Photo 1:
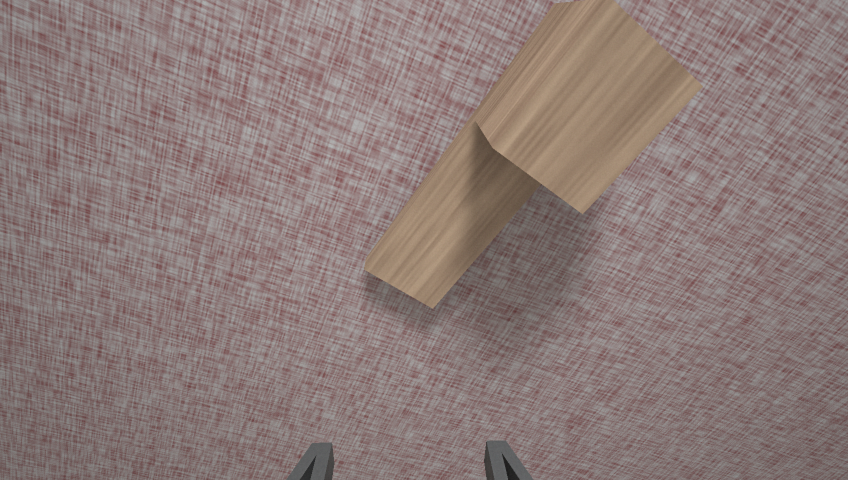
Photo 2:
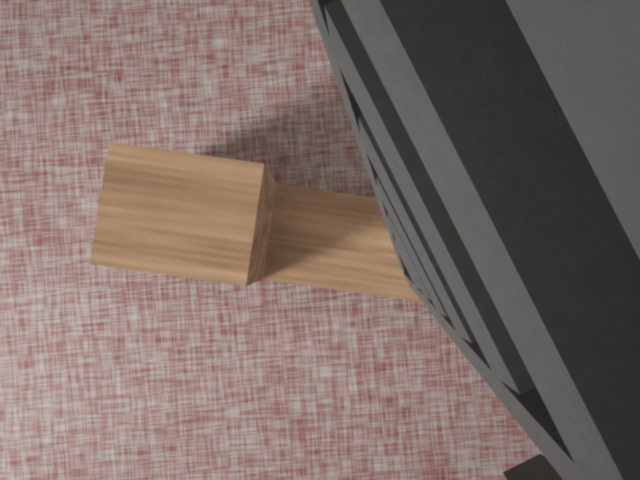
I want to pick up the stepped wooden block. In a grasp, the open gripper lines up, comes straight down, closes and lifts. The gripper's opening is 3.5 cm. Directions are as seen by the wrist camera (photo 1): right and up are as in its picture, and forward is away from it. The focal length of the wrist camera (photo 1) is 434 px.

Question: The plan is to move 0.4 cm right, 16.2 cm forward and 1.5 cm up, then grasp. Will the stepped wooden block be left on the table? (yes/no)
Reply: yes

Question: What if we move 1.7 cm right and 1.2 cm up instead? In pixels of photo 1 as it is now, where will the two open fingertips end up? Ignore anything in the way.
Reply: (408, 400) and (560, 399)

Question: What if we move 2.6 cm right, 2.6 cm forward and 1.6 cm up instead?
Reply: (442, 353) and (561, 352)

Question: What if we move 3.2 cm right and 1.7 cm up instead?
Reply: (472, 380) and (623, 379)

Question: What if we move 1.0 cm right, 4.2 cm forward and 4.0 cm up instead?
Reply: (390, 266) and (497, 266)

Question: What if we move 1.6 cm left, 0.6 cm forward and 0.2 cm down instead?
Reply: (273, 450) and (417, 448)

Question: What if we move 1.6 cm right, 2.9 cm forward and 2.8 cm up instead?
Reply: (406, 310) and (523, 310)

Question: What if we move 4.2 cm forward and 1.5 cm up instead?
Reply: (360, 344) and (467, 344)
